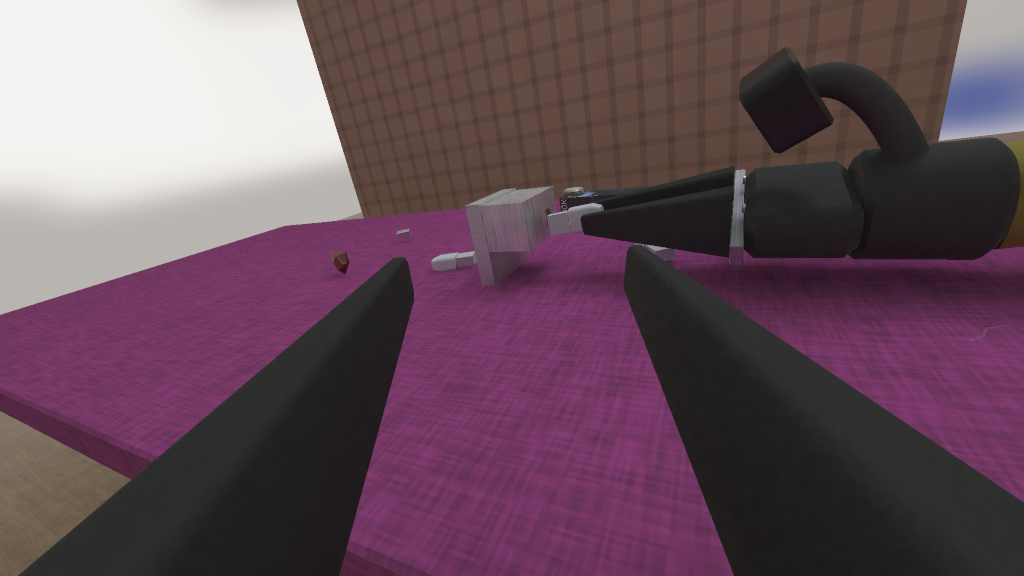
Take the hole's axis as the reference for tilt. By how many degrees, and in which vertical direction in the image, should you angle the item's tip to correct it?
7° up
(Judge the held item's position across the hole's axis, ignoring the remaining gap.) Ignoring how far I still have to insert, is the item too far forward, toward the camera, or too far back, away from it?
It's too far forward.
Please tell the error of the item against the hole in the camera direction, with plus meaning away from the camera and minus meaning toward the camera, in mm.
-9.8 mm
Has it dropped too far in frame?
Yes
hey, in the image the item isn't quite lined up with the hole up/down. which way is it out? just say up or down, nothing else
down
